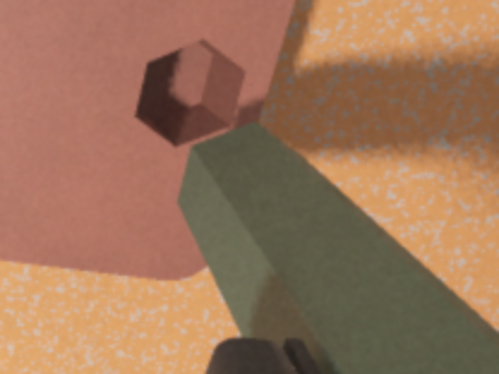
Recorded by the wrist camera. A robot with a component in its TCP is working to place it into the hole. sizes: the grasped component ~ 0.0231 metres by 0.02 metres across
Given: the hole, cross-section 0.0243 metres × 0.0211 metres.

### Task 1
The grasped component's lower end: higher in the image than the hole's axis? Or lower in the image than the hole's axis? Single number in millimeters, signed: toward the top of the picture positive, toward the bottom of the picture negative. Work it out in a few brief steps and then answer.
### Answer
Leading end at [237, 178], hole at [189, 94]
Gap along the axis ≈ 30.2 mm
Pushed straight in, it lands at [196, 139]
Its miss has a component of 45.5 px toward the bottom of the picture
Scale that way ≈ 4.46 px/mm
Offset = 45.5 / 4.46 = 10.2 mm
=> -10.2

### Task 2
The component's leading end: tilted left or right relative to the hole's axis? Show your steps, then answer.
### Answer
Leading end at [237, 178]
50 mm back along its center line: [319, 286]
If it were straight, that would be at [350, 286]
The difference has a component of 29.9 px left
At about 7.97 px/mm, that's 29.9 / 7.97 = 3.8 mm
Its rear end leans asin(3.8 / 50) = 4° that way, so its leading end points right
=> Right
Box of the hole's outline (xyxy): [136, 41, 244, 144]
